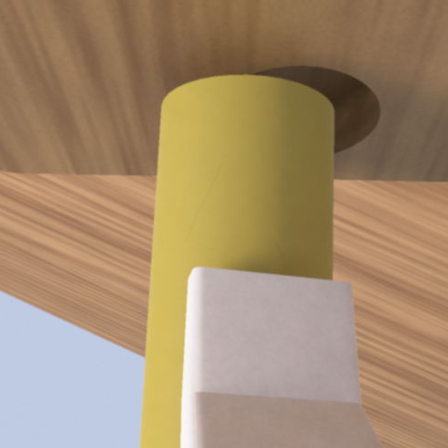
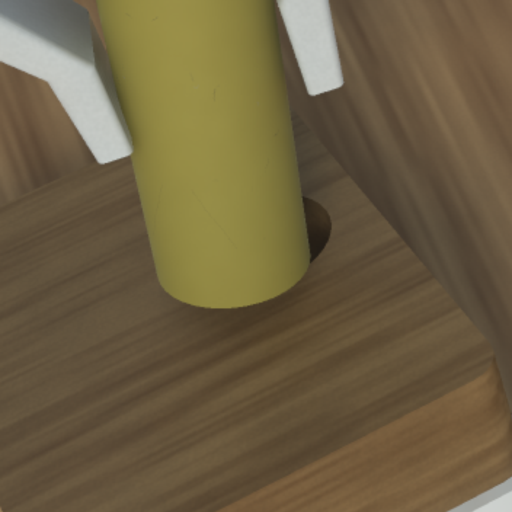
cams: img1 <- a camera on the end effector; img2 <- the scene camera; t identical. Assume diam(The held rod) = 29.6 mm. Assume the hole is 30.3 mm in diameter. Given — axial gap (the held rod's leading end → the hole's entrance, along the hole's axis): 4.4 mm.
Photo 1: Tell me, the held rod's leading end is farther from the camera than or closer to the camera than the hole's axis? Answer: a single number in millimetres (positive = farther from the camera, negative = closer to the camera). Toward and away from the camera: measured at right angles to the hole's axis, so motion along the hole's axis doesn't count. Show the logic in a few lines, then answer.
Photo 1: tip at x=247, y=113, hole at x=296, y=117
Photo 2: tip at x=233, y=262, hole at x=258, y=241
Let g be the gap along the axis, d the offset away from photo 1's camera, and s the offset to the right in photo 1
s ≈ -8.8 mm
In photo 1 it looks -0.7 mm out along the axis: 0.83 g + 0.55 d + 0.02 s = -0.7
In photo 2 it looks -6.0 mm across the axis (right is positive): 0.99 d - 0.17 s = -6.0
Solving: g = 4.4 mm, d = -7.6 mm
Answer: -7.6

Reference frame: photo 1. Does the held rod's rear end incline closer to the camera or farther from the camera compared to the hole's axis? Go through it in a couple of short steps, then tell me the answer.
Tip at x=247, y=113
20 mm back along its center line: x=243, y=225
If it were straight, that would be at x=244, y=218
The difference has a component of 9.6 px farther from the camera
At about 2.61 px/mm, that's 9.6 / 2.61 = 3.7 mm
Its rear end leans asin(3.7 / 20) = 11° that way, so its tip points closer to the camera
Answer: Farther

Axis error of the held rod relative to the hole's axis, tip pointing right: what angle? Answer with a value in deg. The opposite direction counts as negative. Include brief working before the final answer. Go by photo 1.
Tip at x=247, y=113
20 mm back along its center line: x=243, y=225
If it were straight, that would be at x=244, y=218
The difference has a component of 2.0 px left
At about 6.1 px/mm, that's 2.0 / 6.1 = 0.3 mm
Its rear end leans asin(0.3 / 20) = 1° that way, so its tip points right
Answer: 1
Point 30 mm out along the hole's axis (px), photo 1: x=297, y=268
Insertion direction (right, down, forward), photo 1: [0.03, -0.92, 0.40]
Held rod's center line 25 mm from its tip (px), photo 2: x=213, y=148
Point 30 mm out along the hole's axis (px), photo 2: x=208, y=116
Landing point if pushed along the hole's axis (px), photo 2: x=241, y=280
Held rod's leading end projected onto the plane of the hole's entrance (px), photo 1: x=248, y=92

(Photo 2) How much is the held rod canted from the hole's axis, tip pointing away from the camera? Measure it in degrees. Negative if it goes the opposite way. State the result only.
-1
